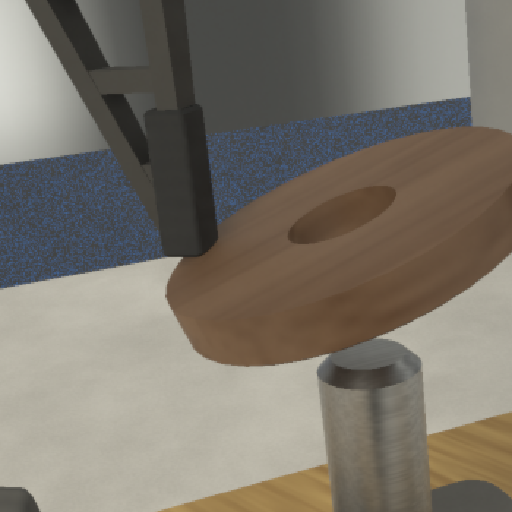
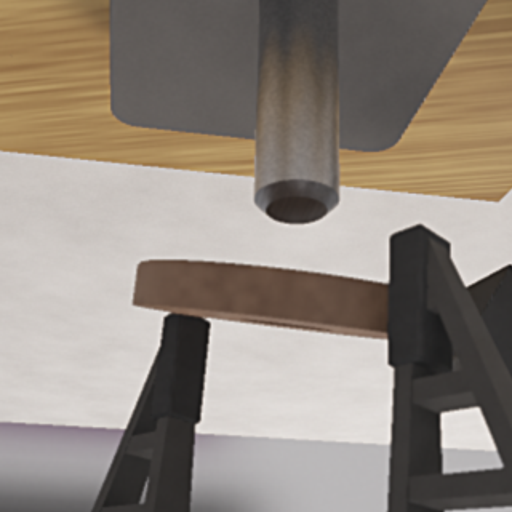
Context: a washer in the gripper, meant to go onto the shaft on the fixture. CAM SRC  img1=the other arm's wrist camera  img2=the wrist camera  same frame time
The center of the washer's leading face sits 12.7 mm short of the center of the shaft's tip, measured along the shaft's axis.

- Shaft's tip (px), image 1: (368, 353)
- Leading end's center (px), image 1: (361, 258)
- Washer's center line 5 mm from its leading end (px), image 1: (346, 224)
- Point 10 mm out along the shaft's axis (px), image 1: (361, 281)
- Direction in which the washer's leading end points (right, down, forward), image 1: [0.35, 0.81, 0.47]
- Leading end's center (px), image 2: (291, 283)
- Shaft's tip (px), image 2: (296, 211)
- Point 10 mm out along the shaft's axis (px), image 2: (295, 269)
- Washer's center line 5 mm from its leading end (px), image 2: (287, 315)
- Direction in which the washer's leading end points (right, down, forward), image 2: [0.13, -0.99, 0.02]
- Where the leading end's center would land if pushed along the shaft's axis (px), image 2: (292, 209)
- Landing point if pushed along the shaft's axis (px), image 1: (370, 350)
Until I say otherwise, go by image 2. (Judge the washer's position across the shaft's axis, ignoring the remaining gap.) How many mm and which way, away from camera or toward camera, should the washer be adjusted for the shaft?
0.7 mm away from the camera.
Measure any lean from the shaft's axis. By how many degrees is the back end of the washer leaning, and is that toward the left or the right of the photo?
6°, toward the left.
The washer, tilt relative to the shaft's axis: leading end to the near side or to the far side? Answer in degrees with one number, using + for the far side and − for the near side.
-17
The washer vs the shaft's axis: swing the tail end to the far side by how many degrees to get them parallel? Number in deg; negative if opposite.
-17
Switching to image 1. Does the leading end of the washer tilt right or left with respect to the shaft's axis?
Right
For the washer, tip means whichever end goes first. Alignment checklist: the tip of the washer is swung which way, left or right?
right
